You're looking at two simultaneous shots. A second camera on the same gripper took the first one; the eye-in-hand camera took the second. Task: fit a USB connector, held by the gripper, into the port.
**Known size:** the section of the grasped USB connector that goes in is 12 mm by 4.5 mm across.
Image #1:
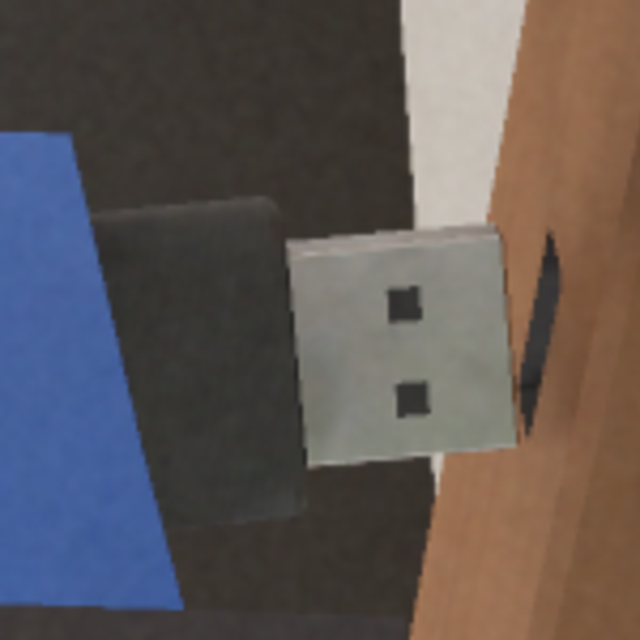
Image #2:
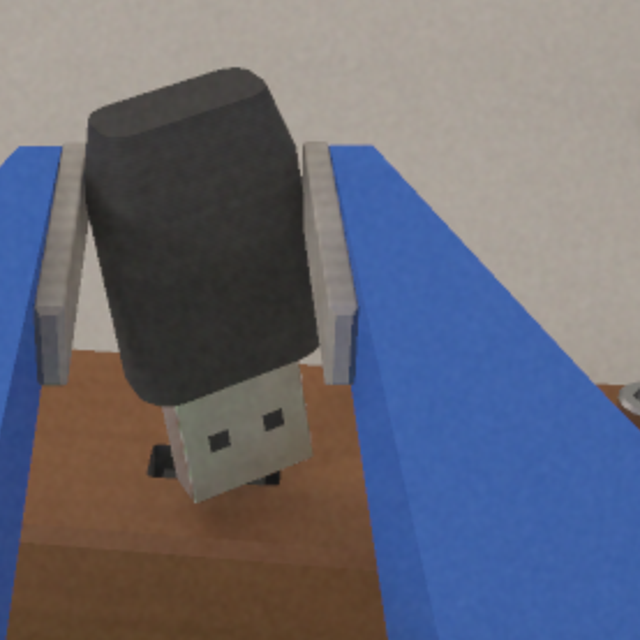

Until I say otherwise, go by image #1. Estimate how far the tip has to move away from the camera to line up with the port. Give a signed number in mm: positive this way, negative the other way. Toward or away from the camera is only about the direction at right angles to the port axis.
5
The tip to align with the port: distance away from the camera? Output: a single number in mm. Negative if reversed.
5
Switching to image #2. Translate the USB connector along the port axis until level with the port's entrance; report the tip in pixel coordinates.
[245, 492]
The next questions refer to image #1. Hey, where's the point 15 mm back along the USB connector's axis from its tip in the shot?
[238, 359]
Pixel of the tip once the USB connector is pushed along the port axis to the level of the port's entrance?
[557, 335]
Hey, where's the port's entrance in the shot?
[538, 335]
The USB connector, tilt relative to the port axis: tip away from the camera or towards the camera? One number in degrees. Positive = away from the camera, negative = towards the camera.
-6
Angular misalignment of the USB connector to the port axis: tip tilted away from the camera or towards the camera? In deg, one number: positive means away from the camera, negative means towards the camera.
-6
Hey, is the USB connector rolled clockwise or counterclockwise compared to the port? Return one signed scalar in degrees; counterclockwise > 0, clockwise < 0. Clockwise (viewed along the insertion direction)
29
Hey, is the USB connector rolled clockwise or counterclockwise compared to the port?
Counterclockwise
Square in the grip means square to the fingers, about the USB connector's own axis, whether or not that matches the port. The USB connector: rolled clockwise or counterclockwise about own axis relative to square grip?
Counterclockwise
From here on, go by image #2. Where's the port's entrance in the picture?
[215, 464]
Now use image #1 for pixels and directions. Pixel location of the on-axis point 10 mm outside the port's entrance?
[365, 331]
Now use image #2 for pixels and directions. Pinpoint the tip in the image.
[245, 468]
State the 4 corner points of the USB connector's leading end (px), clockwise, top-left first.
[176, 479], [293, 433], [315, 458], [195, 506]
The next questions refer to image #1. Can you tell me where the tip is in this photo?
[508, 334]
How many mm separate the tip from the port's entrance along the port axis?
3 mm
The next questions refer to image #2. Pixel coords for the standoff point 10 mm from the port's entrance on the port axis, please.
[215, 377]
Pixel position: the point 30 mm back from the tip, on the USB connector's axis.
[191, 177]
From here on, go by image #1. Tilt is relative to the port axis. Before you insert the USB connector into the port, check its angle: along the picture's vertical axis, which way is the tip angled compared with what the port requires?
Up
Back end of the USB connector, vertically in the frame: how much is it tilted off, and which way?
7°, down
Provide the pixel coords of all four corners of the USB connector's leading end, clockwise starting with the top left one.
[495, 220], [504, 234], [521, 448], [512, 429]
